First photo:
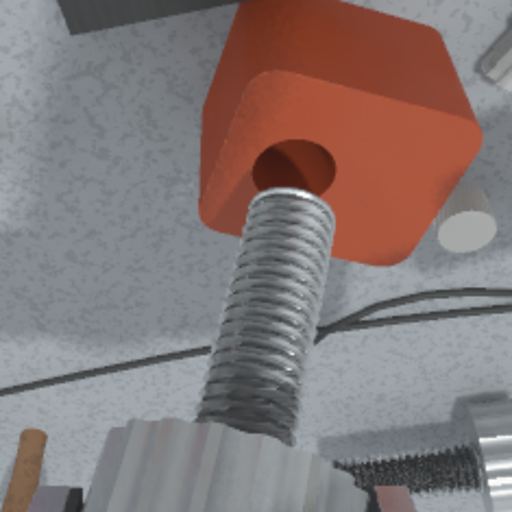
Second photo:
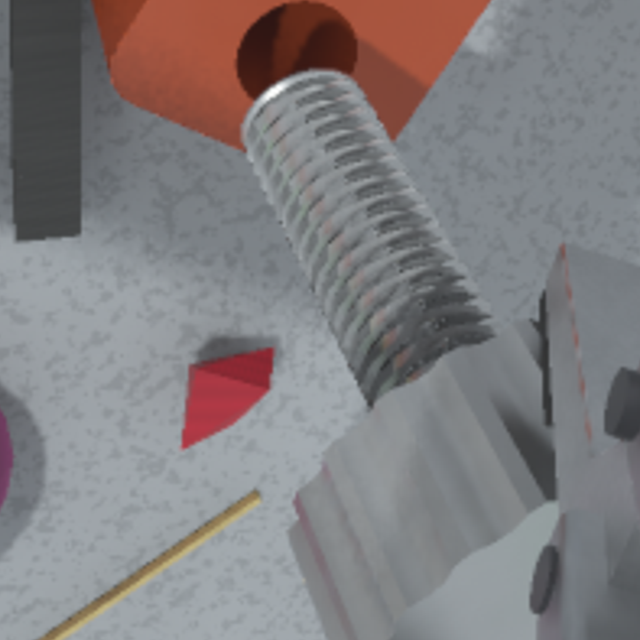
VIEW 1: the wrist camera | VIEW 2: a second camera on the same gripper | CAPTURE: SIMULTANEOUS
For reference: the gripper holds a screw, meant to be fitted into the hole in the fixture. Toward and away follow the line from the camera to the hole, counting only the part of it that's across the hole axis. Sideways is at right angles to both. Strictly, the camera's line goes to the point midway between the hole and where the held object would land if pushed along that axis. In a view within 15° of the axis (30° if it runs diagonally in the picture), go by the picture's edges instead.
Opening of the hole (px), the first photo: (294, 172)
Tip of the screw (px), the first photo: (292, 212)
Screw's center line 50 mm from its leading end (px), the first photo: (244, 427)
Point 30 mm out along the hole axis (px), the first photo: (303, 262)
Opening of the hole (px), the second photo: (298, 57)
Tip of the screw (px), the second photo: (301, 115)
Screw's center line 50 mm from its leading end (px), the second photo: (445, 384)
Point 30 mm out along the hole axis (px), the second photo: (348, 145)
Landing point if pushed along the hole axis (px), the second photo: (274, 63)
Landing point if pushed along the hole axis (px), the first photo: (287, 161)
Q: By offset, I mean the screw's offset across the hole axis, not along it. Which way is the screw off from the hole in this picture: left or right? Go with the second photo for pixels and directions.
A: left
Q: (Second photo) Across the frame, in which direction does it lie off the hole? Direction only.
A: left
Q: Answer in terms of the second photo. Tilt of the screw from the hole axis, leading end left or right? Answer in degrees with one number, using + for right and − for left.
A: 0.0
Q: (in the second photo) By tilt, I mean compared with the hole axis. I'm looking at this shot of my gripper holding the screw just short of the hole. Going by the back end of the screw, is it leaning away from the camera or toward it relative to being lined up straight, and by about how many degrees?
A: Away from the camera, 18.0°
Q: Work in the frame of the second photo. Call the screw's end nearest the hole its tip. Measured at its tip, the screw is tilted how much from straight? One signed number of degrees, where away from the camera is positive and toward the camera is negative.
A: -18.0°
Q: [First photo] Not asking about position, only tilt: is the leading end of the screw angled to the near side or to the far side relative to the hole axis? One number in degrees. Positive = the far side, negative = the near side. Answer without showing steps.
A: -10.2
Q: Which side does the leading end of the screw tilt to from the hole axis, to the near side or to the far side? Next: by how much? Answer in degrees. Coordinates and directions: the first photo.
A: Near side, 10.2°
